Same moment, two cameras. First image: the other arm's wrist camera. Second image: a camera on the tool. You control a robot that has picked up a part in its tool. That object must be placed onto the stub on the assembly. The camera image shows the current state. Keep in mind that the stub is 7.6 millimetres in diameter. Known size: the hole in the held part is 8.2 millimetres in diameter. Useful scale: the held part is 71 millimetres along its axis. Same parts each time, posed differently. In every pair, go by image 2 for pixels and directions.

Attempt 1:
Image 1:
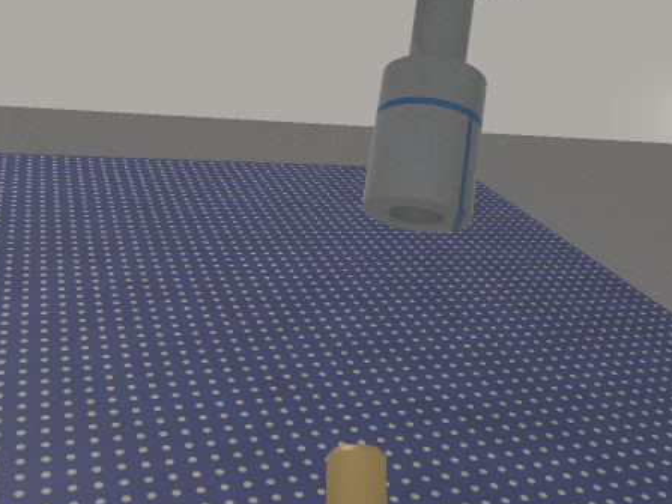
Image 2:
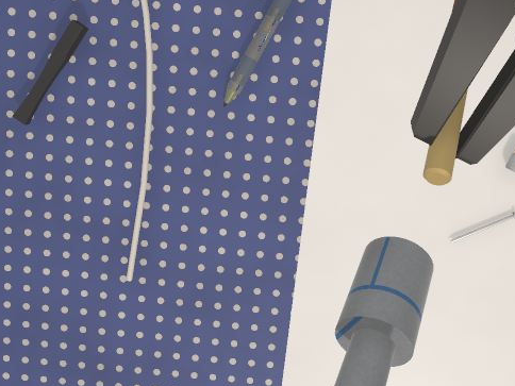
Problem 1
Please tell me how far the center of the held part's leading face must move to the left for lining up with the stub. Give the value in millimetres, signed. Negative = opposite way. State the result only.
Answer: -5

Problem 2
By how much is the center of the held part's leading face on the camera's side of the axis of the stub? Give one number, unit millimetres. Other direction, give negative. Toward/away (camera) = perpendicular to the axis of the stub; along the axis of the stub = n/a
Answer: 10
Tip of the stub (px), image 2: (436, 179)
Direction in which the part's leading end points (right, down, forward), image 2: [0.29, -0.63, 0.72]
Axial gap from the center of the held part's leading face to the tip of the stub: 31 mm

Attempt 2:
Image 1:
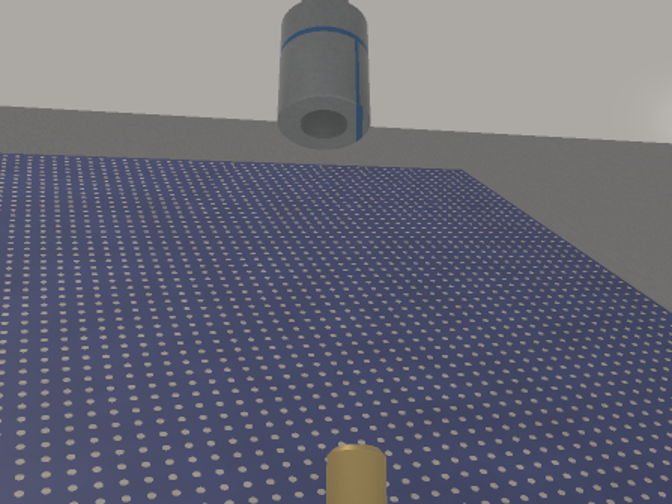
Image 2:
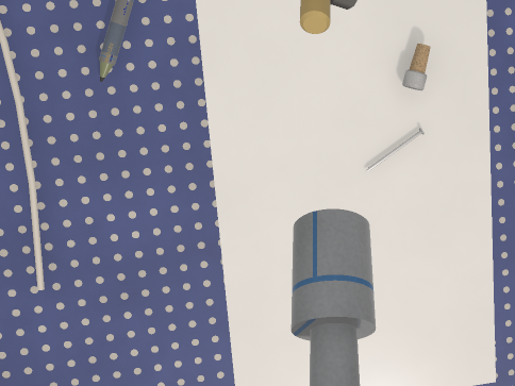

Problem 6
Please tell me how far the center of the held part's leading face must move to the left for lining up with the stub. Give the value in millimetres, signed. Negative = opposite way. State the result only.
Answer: 4

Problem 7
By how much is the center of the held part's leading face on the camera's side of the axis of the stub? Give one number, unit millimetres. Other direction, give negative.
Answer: -5
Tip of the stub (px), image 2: (315, 25)
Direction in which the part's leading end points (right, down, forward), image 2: [-0.03, -0.85, 0.53]
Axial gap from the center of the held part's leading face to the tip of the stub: 54 mm

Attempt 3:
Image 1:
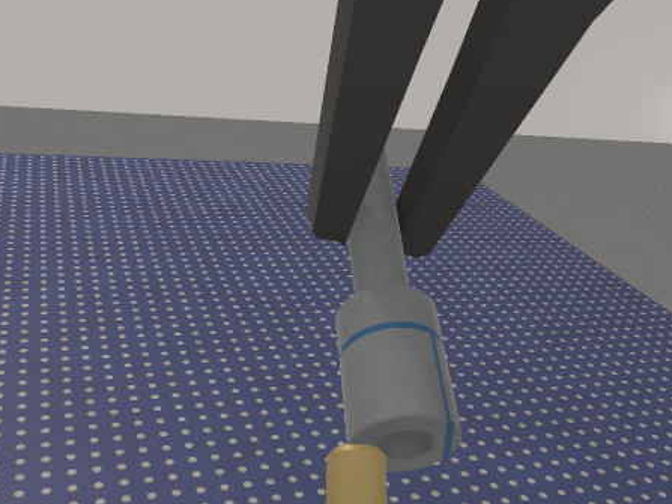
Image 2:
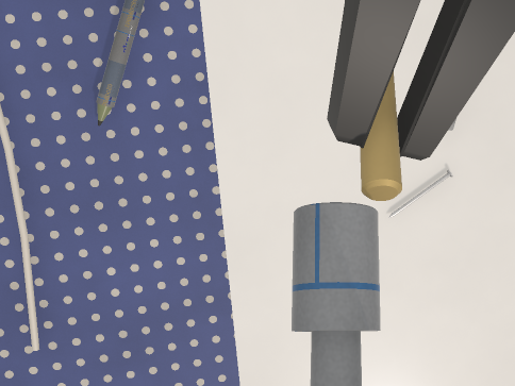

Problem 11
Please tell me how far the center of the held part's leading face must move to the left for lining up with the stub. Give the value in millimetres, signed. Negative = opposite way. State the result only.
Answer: -9

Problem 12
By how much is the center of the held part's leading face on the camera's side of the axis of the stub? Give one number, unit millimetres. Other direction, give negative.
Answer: -3
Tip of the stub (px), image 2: (382, 193)
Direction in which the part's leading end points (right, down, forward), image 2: [-0.01, -0.96, 0.27]
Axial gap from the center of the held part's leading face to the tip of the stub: 2 mm
